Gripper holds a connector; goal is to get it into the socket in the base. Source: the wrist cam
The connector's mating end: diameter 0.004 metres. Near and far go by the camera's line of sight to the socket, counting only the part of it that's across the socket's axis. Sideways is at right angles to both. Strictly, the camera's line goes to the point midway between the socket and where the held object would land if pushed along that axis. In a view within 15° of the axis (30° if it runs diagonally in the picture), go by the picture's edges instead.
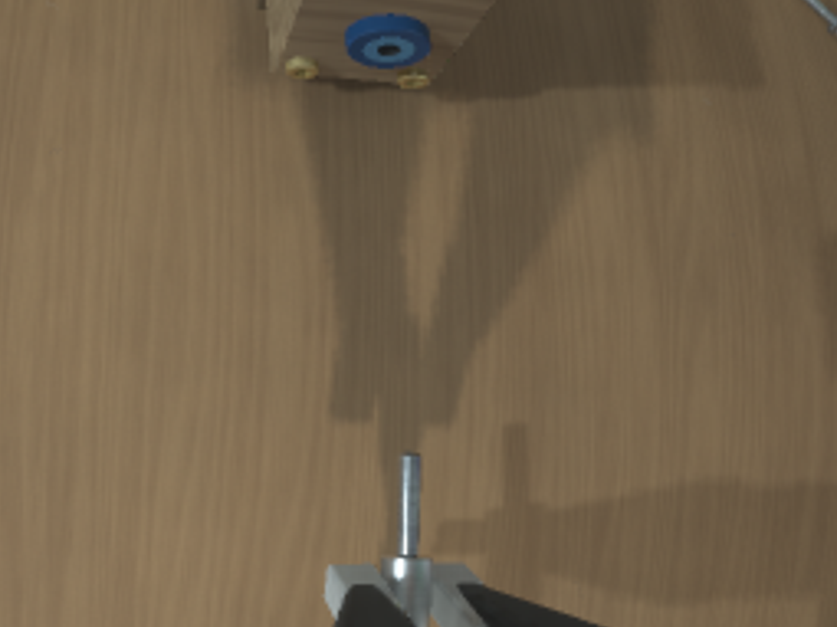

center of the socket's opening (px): (389, 50)

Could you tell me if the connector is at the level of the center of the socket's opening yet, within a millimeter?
no
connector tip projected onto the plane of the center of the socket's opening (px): (387, 49)
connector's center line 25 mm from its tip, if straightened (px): (405, 596)

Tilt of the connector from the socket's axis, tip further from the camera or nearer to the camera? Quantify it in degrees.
further, 3 degrees
